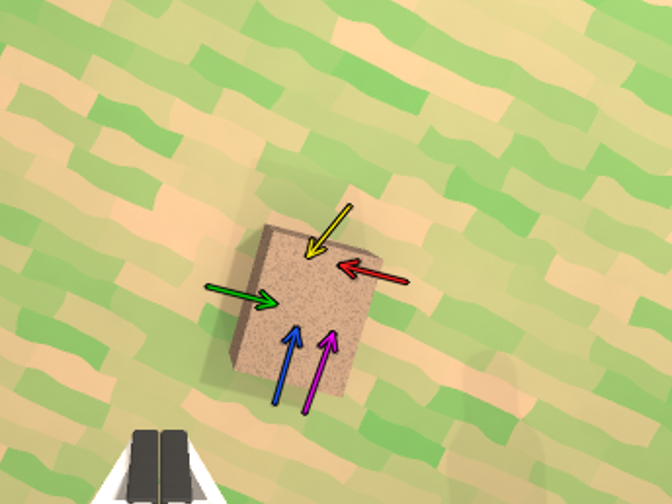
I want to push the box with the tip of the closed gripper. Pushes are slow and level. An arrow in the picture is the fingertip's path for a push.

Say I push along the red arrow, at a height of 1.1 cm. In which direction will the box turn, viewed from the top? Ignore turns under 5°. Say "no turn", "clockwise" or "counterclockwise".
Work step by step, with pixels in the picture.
The push goes from (406, 282) to (340, 265).
In the picture, it goes mostly left.
The center of mass is at (302, 308).
The push's line passes above the center of mass.
Pushing left, above the center of mass, turns it counterclockwise.
Answer: counterclockwise
